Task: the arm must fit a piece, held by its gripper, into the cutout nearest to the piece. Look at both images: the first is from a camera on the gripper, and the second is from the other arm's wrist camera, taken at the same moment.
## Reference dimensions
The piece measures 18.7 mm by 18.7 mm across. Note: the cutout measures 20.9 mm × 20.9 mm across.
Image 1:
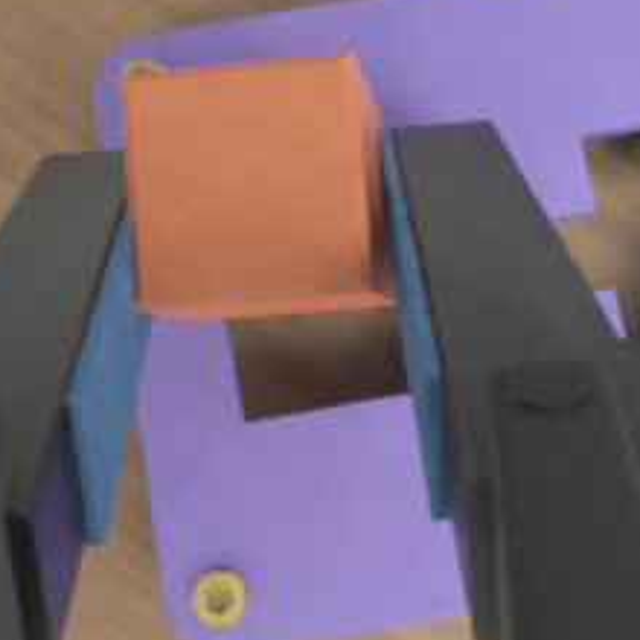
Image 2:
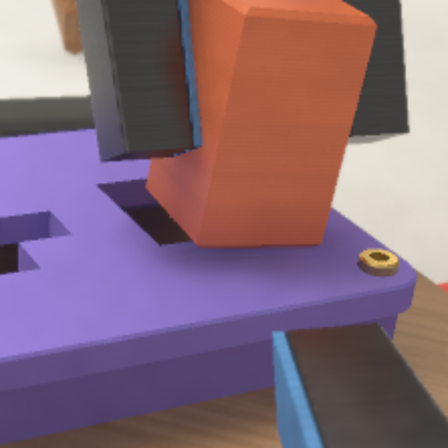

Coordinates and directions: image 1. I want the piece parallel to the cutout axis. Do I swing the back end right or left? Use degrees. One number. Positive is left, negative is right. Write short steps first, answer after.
Tip at [297, 218]
30 mm back along its center line: [246, 182]
If it were straight, that would be at [283, 175]
The difference has a component of 36.6 px left
At about 12.65 px/mm, that's 36.6 / 12.65 = 2.9 mm
Its back end leans asin(2.9 / 30) = 6° that way, so its tip points right
Answer: -6
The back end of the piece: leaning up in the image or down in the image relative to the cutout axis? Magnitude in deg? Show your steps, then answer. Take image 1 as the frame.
Tip at [297, 218]
30 mm back along its center line: [246, 182]
If it were straight, that would be at [283, 175]
The difference has a component of 6.2 px down in the image
At about 12.6 px/mm, that's 6.2 / 12.6 = 0.5 mm
Its back end leans asin(0.5 / 30) = 1° that way, so its tip points up in the image
Answer: Down, 1°
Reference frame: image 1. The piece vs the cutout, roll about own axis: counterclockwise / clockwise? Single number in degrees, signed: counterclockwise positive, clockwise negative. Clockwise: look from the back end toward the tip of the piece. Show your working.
Across its tip, its midline runs from [291, 135] to [303, 303]
Matched to the cutout, that would run from [283, 136] to [312, 302]
So it's rolled about 6° clockwise
Answer: -6
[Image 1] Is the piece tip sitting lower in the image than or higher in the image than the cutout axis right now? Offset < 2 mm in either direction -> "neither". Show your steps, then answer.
Tip at [297, 218], cutout at [327, 298]
Gap along the axis ≈ 1.1 mm
Pushed straight in, it lands at [297, 219]
Its miss has a component of 79.7 px up in the image
Scale that way ≈ 9.99 px/mm
Offset = 79.7 / 9.99 = 8.0 mm
Answer: Higher
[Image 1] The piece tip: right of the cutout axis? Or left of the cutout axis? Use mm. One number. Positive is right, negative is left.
-3.0
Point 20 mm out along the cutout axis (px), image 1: [324, 286]
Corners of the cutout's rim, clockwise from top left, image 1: [208, 214], [410, 178], [451, 386], [241, 423]
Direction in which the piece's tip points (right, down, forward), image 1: [0.14, 0.21, 0.97]
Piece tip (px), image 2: [230, 221]
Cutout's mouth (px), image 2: [191, 204]
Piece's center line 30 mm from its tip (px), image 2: [276, 10]
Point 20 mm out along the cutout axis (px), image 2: [205, 72]
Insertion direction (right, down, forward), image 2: [-0.08, 0.88, 0.46]
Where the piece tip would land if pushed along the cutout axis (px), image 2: [229, 227]
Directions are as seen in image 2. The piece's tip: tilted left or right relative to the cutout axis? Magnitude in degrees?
Left, 5°
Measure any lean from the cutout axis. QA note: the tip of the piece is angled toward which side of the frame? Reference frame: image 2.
Left
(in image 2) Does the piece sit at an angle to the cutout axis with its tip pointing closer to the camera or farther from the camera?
Closer
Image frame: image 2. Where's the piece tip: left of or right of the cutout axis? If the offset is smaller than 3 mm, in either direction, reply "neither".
Right
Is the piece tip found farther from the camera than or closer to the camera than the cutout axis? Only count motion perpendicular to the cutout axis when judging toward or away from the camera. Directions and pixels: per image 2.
Closer
